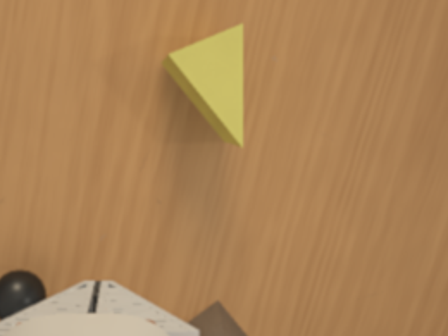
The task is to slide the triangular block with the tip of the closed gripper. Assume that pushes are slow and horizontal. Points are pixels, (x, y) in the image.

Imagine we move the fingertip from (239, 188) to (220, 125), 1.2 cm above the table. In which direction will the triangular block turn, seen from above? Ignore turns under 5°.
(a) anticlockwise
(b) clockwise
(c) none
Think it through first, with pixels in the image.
In the image, it goes mostly up.
The center of mass is at (210, 79).
The push's line passes through the center of mass.
Pushing up, through the center of mass, slides it with almost no turn.
Answer: c
